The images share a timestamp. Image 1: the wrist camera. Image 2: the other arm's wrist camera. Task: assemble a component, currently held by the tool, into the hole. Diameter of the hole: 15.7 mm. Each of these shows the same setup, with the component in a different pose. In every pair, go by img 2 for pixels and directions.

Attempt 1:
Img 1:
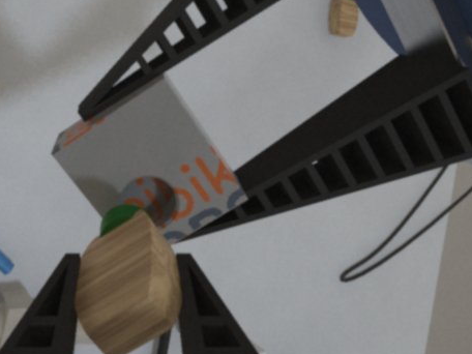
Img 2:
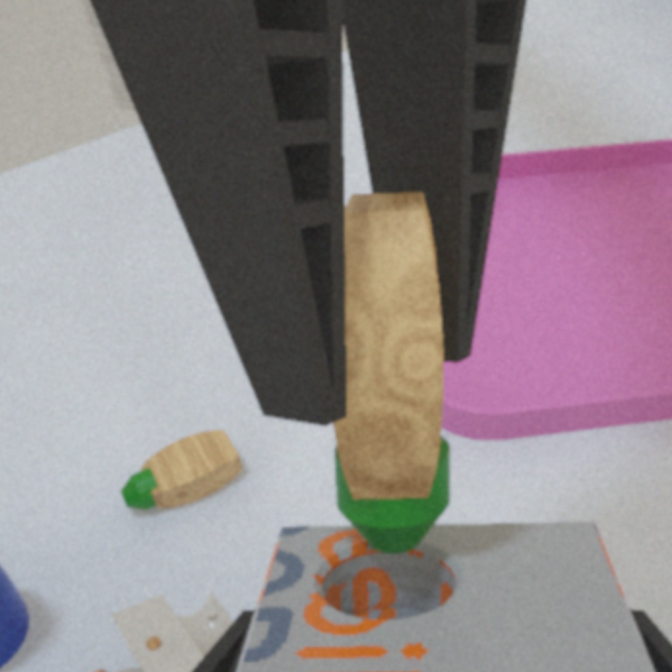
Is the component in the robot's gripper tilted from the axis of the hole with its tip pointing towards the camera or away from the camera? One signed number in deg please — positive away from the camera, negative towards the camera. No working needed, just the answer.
1
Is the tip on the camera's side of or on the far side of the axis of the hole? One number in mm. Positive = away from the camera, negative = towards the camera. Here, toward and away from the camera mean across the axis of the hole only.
7
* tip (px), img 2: (394, 540)
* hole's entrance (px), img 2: (388, 576)
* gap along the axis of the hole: 1 mm

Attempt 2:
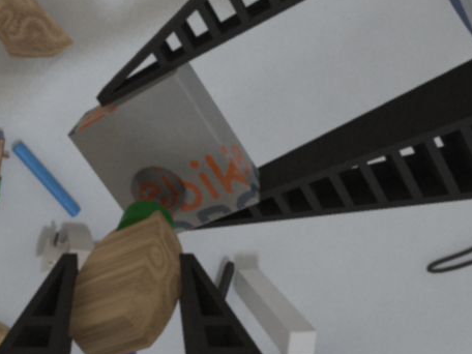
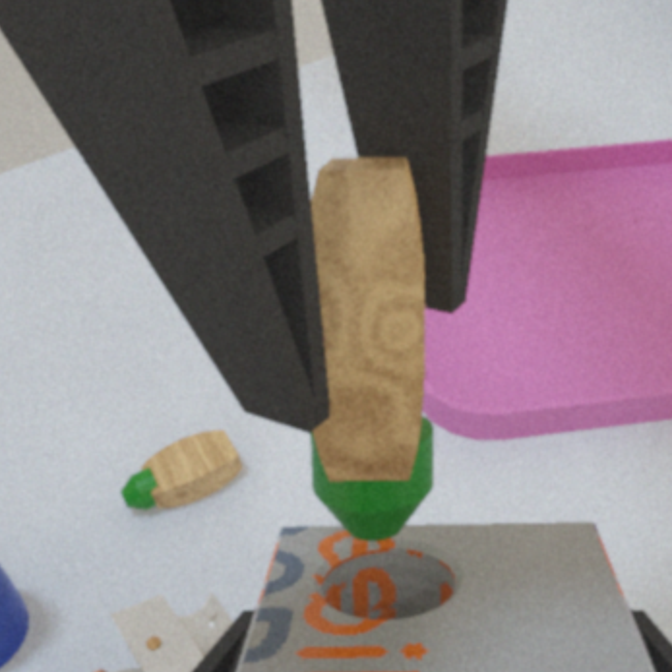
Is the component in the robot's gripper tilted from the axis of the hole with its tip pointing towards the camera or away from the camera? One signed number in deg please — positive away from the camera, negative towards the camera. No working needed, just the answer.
0
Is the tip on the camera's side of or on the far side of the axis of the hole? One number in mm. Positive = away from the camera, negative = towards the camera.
1
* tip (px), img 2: (374, 527)
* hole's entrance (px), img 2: (388, 576)
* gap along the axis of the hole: 6 mm

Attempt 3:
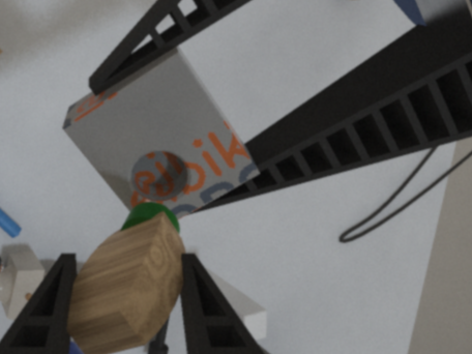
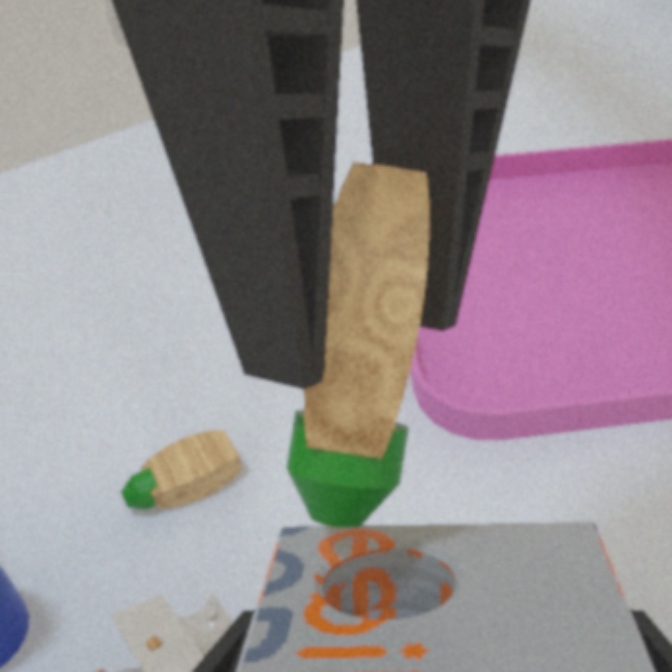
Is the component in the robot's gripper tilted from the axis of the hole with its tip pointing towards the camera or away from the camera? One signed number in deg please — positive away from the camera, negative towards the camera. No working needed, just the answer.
-15
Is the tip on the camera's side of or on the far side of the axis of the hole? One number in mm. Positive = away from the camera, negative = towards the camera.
5
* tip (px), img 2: (336, 520)
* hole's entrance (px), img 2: (388, 576)
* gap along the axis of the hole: 5 mm
